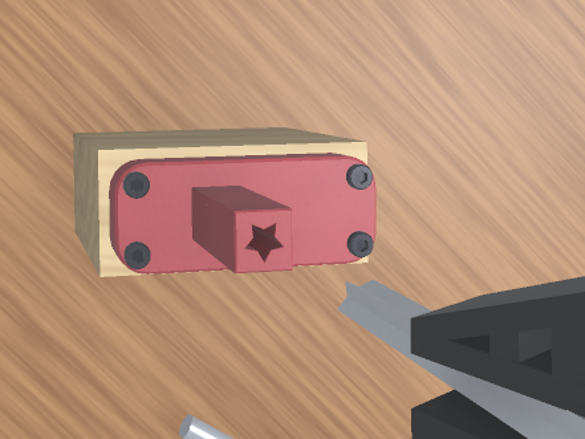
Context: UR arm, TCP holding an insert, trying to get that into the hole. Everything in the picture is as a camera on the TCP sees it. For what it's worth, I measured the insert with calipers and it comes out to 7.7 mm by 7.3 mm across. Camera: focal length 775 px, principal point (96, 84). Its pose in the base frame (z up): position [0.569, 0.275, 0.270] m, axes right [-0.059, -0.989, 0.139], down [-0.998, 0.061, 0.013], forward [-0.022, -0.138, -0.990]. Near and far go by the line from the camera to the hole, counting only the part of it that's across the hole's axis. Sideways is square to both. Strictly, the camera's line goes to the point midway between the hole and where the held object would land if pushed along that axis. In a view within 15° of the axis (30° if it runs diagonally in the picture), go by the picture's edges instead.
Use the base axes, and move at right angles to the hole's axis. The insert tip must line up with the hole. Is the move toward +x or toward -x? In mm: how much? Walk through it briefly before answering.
Move toward the bottom of the picture ≈ -0.2 mm, along [-0.82, 0.57, 0.00]
Move away from the viewer ≈ -0.1 mm, along [-0.57, -0.82, 0.00]
x: -0.2 × -0.82 + -0.1 × -0.57 = 0.2 mm
=> 0.2 mm +x

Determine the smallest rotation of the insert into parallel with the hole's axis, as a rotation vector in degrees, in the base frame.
[0, 0, 0]

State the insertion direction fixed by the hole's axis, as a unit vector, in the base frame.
[0.00, 0.00, -1.00]

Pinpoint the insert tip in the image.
(359, 300)

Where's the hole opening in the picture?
(264, 241)

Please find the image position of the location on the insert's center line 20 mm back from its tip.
(428, 342)

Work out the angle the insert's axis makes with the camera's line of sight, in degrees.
31

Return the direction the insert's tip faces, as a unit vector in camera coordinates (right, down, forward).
[-0.14, -0.02, 0.99]

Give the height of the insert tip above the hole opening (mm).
43.9

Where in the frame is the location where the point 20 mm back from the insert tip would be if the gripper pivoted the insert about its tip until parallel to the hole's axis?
(428, 342)

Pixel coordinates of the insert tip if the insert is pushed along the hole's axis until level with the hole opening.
(263, 242)

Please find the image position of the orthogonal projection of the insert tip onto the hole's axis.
(359, 298)
